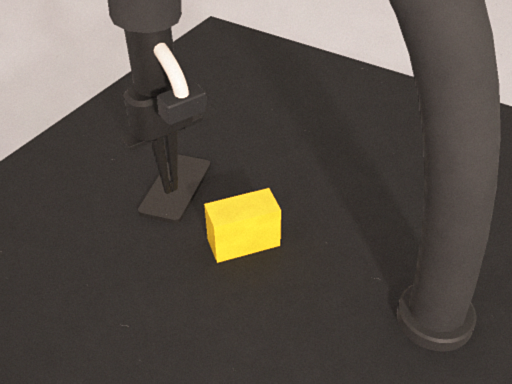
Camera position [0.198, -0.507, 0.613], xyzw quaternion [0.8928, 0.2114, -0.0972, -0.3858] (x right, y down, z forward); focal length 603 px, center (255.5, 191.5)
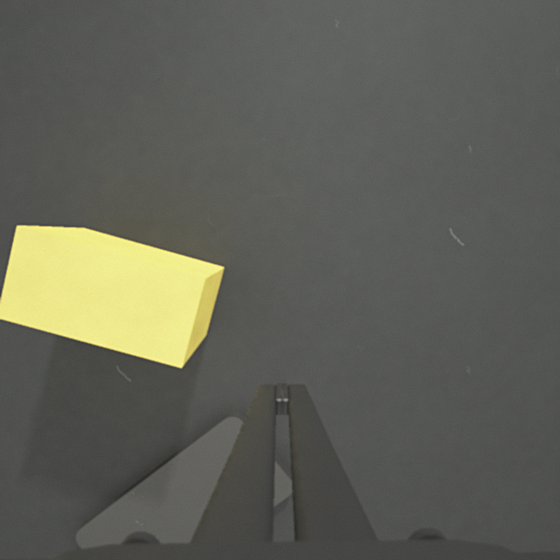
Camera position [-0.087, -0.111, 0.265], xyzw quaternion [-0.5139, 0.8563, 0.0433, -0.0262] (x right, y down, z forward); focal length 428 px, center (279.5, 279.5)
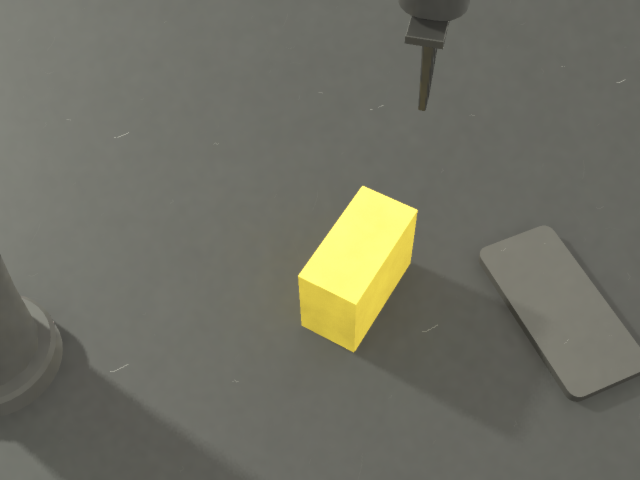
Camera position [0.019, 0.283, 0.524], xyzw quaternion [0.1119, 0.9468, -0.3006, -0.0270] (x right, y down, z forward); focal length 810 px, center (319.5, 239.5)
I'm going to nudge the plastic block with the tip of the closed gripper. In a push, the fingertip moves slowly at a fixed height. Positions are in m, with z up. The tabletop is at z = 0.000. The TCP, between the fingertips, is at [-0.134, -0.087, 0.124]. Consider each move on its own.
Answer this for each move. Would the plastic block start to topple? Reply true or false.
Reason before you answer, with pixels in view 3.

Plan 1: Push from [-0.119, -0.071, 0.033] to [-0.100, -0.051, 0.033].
Center of mass: [358, 269]
Path: [401, 207] to [384, 232]
The push is 0.033 m up, and the edge of the base is 0.045 m past the center of mass.
Tipping takes table friction over about 1.4, and most tables have less.
Answer: false

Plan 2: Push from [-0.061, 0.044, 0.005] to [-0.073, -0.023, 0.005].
Center of mass: [358, 269]
Path: [365, 373] to [358, 290]
The push is 0.005 m up, and the edge of the base is 0.026 m past the center of mass.
Tipping takes table friction over about 5.2, and most tables have less.
Answer: false

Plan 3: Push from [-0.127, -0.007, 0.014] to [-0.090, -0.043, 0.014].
Center of mass: [358, 269]
Path: [434, 287] to [372, 258]
The push is 0.014 m up, and the edge of the base is 0.026 m past the center of mass.
Tipping takes table friction over about 1.9, and most tables have less.
Answer: false

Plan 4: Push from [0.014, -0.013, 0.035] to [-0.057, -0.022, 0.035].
Center of mass: [358, 269]
Path: [242, 305] to [336, 274]
The push is 0.035 m up, and the edge of the base is 0.026 m past the center of mass.
Tipping takes table friction over about 0.7, and most tables have less.
Answer: false
